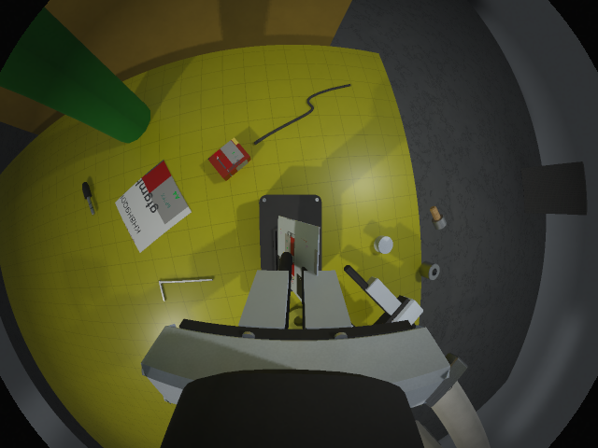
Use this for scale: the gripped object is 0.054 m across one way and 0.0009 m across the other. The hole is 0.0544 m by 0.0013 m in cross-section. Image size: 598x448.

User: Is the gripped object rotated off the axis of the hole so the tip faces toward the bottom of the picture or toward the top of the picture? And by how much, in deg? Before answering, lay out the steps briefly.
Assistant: Tip at (278, 244)
50 mm back along its center line: (295, 258)
If it were straight, that would be at (283, 255)
The difference has a component of 4.1 px toward the bottom of the picture
At about 1.39 px/mm, that's 4.1 / 1.39 = 2.9 mm
Its rear end leans asin(2.9 / 50) = 3° that way, so its tip points toward the top of the picture
Answer: 3° up
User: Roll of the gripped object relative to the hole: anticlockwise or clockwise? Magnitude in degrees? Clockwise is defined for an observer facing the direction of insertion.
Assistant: 1° clockwise
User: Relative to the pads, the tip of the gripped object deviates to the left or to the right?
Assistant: left
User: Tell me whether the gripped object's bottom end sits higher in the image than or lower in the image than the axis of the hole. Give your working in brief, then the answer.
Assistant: Tip at (278, 244), hole at (276, 257)
Gap along the axis ≈ 20.9 mm
Pushed straight in, it lands at (277, 241)
Its miss has a component of 15.4 px toward the top of the picture
Scale that way ≈ 0.95 px/mm
Offset = 15.4 / 0.95 = 16.2 mm
Answer: higher
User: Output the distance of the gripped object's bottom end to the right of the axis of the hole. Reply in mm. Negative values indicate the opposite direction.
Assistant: +0.5
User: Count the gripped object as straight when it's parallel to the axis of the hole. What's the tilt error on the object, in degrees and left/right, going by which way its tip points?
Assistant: 10° left
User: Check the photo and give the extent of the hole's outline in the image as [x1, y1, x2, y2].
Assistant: [275, 232, 278, 280]
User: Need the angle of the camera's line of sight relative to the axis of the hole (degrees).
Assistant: 13
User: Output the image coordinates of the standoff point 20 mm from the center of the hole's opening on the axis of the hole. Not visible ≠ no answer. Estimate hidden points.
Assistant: (278, 261)
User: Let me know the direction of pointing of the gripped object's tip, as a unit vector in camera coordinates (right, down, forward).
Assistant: [-0.34, -0.11, 0.93]
